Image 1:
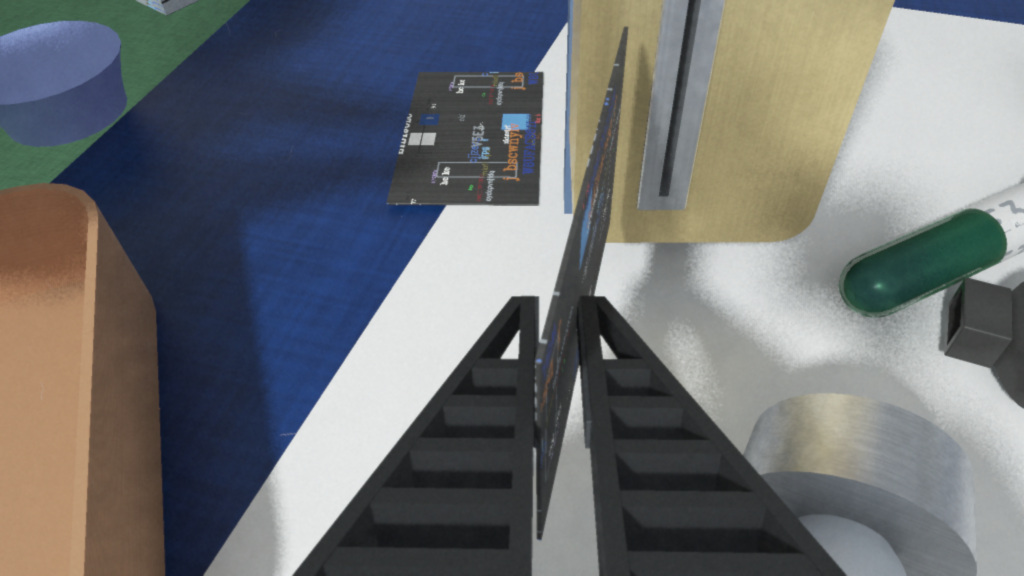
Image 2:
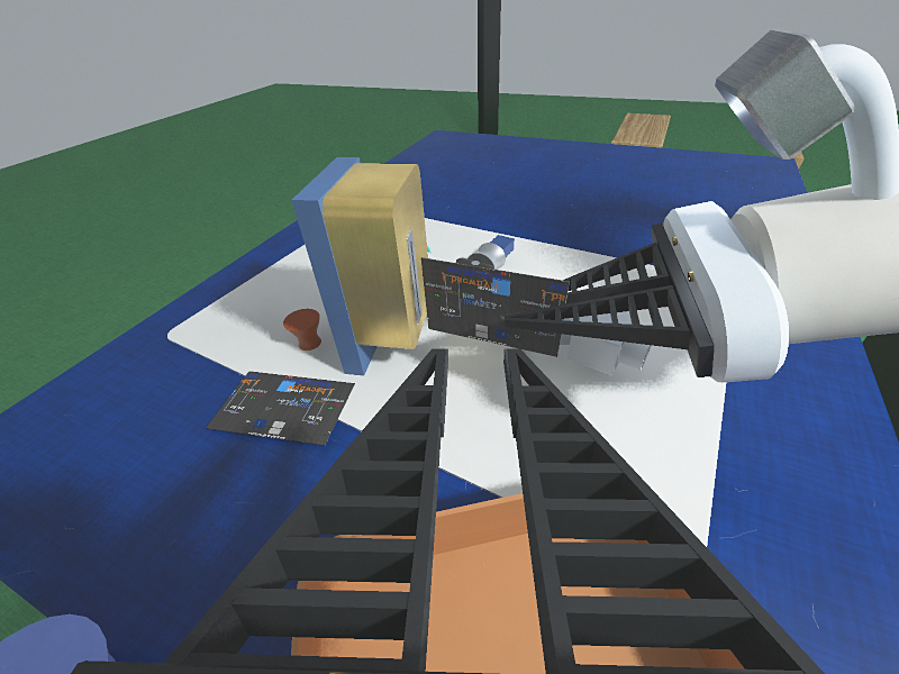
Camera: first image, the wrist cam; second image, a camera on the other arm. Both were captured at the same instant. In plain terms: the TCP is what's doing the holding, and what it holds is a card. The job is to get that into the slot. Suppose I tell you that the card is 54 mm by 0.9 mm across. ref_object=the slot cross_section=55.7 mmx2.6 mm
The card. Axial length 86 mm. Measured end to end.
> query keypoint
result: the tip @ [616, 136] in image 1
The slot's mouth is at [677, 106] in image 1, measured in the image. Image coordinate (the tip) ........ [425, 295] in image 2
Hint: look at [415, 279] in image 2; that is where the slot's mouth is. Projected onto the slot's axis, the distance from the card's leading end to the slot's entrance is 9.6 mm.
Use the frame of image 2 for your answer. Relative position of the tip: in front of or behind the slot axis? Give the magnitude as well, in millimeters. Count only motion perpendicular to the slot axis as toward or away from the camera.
In front, 12 mm

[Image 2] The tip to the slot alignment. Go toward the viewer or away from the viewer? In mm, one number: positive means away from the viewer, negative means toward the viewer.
12

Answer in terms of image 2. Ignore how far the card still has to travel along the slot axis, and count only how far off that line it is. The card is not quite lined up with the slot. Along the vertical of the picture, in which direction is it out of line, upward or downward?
Downward

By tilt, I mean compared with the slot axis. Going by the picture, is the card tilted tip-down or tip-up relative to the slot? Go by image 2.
tip-up

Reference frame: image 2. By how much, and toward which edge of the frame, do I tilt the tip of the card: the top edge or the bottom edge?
7° toward the bottom edge

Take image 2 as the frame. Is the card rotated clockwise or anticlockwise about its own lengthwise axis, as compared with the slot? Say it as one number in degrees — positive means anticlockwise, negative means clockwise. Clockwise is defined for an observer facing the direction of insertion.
0

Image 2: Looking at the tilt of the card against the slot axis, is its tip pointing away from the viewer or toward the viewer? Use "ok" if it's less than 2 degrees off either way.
Away
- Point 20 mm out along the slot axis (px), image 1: [689, 158]
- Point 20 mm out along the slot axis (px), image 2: [445, 281]
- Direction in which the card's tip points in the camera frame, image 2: [-0.93, -0.21, 0.31]
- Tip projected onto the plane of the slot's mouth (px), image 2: [410, 294]
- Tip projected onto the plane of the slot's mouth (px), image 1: [613, 112]
